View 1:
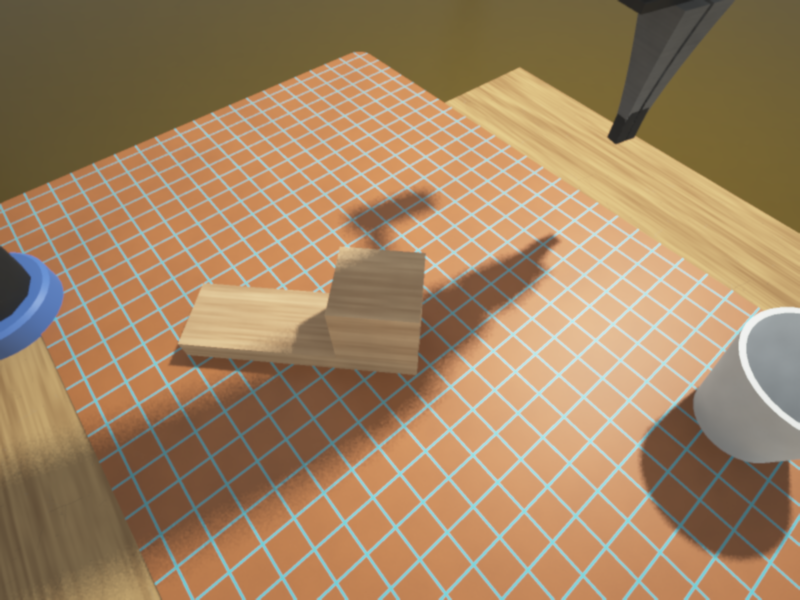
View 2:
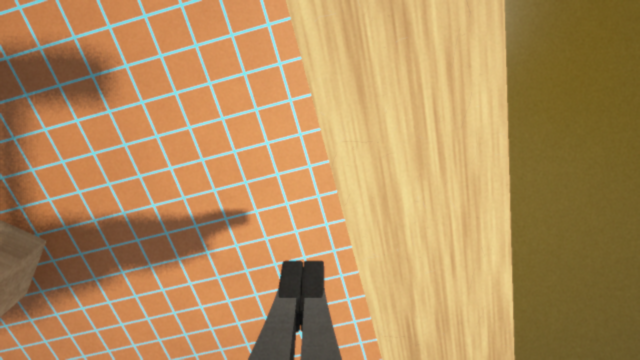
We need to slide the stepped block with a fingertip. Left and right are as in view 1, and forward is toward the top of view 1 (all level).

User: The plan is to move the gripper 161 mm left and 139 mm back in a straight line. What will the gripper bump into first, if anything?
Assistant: Nothing
